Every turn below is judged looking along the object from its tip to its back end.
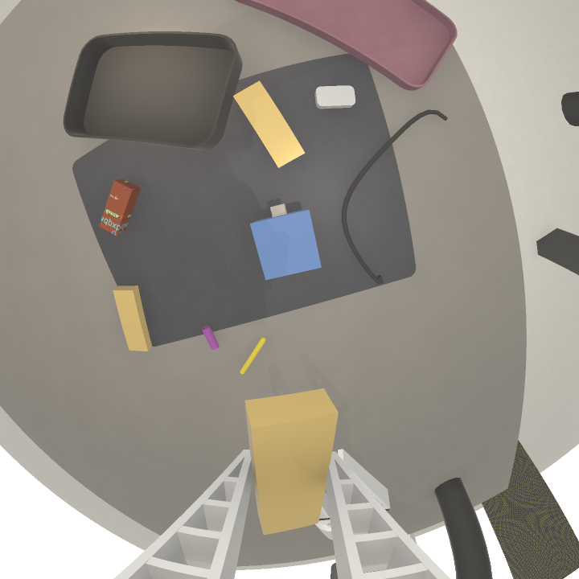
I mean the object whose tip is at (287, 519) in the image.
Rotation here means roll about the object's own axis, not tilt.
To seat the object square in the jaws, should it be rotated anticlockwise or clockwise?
anticlockwise
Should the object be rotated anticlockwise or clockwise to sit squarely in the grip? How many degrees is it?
16.1° anticlockwise
